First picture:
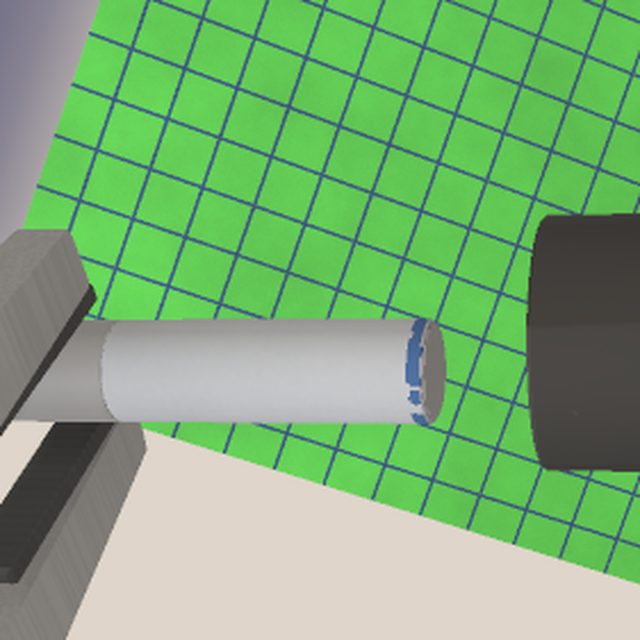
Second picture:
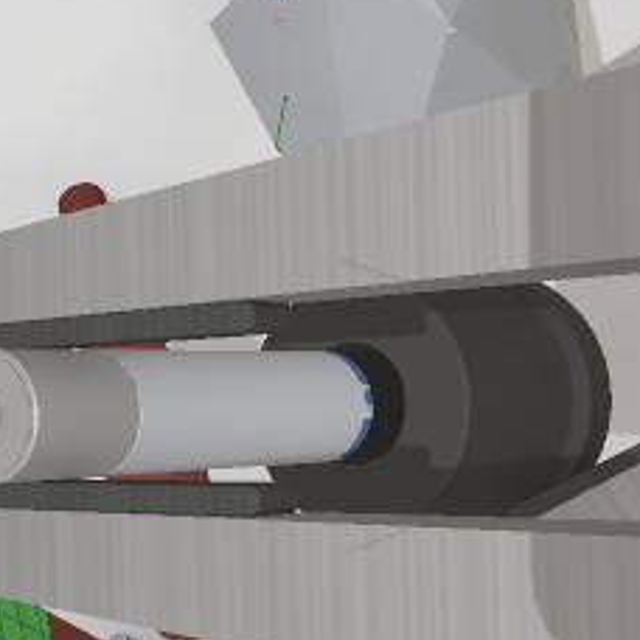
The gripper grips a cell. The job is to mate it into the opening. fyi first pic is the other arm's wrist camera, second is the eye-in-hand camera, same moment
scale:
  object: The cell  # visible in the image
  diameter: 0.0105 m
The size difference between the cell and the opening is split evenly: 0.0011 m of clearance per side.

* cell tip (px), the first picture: (435,371)
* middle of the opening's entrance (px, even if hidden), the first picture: (546,342)
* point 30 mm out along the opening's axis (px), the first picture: (260,342)
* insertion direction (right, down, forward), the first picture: [1.00, 0.00, -0.10]
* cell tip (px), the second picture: (327,406)
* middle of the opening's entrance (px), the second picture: (351,404)
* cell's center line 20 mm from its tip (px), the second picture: (189,410)
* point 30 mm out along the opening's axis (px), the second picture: (154,409)
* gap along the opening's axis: 11 mm
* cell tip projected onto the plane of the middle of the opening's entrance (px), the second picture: (390,404)
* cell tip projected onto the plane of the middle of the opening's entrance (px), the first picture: (540,371)
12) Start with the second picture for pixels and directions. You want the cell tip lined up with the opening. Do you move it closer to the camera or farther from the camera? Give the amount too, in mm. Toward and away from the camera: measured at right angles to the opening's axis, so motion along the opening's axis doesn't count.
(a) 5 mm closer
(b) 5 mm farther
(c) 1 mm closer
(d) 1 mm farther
b
